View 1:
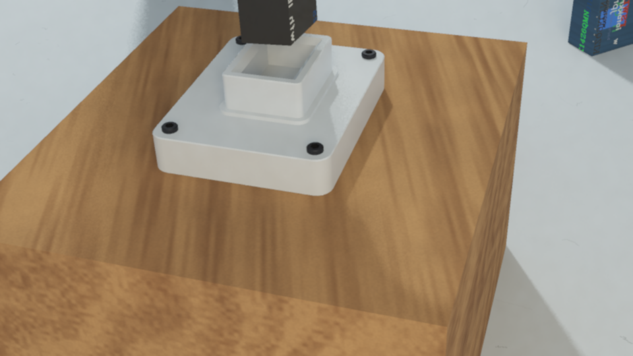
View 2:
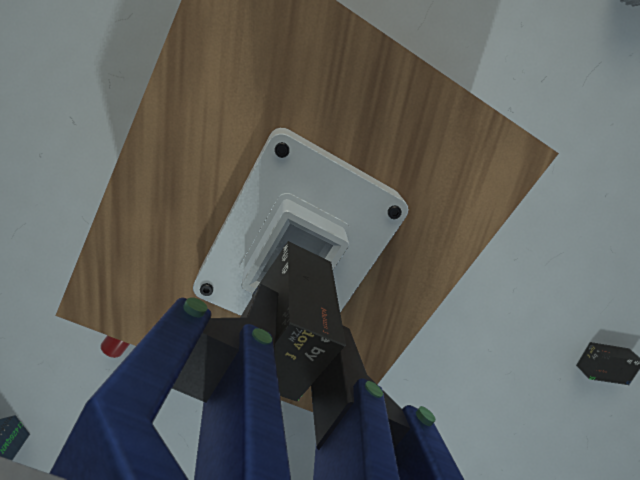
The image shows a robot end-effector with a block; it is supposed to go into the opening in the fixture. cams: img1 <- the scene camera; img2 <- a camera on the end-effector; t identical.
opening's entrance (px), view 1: (278,54)
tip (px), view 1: (280,31)
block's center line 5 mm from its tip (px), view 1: (279,16)
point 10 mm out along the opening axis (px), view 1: (276,26)
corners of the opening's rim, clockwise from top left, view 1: (266,34), (315,40), (291,76), (238,69)
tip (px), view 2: (291,277)
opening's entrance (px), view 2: (294,265)
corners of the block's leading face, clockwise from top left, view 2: (287,240), (331,261), (294,311), (252,293)
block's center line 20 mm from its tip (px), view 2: (292,316)
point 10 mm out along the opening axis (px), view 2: (295,279)
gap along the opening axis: 7.9 mm
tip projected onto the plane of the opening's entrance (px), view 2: (290,267)
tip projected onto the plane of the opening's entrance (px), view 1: (282,53)

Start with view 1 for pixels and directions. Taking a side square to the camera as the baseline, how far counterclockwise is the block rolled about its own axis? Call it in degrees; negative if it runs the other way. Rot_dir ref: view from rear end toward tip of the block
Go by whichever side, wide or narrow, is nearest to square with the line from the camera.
-22.7

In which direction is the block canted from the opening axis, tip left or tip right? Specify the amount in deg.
1.4° right

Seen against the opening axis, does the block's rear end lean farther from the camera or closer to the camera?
farther

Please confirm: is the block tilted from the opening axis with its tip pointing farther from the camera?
no

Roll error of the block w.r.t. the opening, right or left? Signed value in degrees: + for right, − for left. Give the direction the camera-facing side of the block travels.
-1.3

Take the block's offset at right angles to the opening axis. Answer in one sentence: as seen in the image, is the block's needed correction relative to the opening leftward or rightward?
Its needed correction is leftward.
